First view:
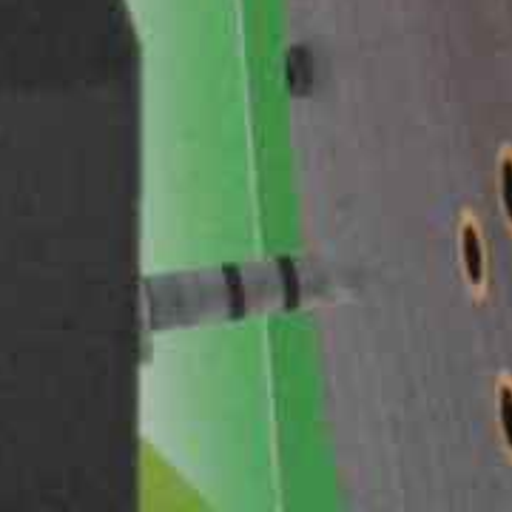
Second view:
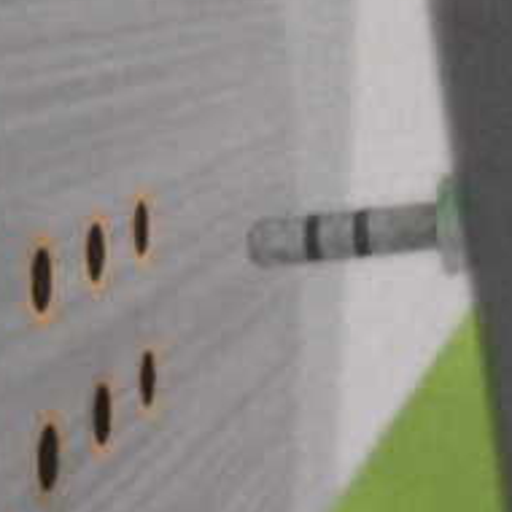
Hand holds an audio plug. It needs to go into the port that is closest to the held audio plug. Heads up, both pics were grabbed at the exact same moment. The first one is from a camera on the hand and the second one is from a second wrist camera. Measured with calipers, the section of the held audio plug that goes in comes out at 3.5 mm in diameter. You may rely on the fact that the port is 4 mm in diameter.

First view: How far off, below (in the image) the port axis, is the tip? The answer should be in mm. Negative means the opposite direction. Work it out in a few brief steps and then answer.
Tip at (357, 272), port at (473, 254)
Gap along the axis ≈ 8.1 mm
Pushed straight in, it lands at (483, 260)
Its miss has a component of 7.5 px toward the bottom of the picture
Scale that way ≈ 16.01 px/mm
Offset = 7.5 / 16.01 = 0.5 mm
Answer: 0.5
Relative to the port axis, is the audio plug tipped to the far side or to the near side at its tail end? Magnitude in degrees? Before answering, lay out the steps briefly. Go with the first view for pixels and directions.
If it were straight, the audio plug would be seen about 77° from end-on
It's seen about 77° from end-on
Its tail end leans 77 - 77 = 0°
Answer: 0 degrees
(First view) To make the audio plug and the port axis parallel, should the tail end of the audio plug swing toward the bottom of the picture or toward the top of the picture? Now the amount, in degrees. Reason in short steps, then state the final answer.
Tip at (357, 272)
10 mm back along its center line: (202, 295)
If it were straight, that would be at (201, 286)
The difference has a component of 9.5 px toward the bottom of the picture
At about 16.32 px/mm, that's 9.5 / 16.32 = 0.6 mm
Its tail end leans asin(0.6 / 10) = 3° that way, so its tip points toward the top of the picture
Answer: 3 degrees up
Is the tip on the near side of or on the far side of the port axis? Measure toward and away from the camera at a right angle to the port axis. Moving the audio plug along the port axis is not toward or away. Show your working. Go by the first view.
The first view: tip at (357, 272), port at (473, 254)
The second view: tip at (252, 244), port at (140, 228)
Let g be the gap along the axis, d the offset away from the first view's camera, and s the offset downward in the first view
s ≈ 0.5 mm
In the first view it looks 7.3 mm out along the axis: 0.96 g + 0.28 d = 7.3
In the second view it looks 1.8 mm across the axis (down is positive): -0.98 d - 0.21 s = 1.8
Solving: g = 8.2 mm, d = -1.9 mm
Answer: Near side
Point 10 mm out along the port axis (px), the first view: (321, 267)
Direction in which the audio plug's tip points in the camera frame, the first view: [0.99, -0.13, 0.10]
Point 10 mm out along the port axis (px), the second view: (280, 216)
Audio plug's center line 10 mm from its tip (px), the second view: (390, 230)
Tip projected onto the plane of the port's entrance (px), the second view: (137, 255)
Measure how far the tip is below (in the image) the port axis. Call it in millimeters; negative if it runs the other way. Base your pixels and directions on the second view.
1.8
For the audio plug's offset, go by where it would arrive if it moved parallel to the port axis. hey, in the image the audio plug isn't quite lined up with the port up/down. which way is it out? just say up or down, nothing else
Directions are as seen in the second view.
down
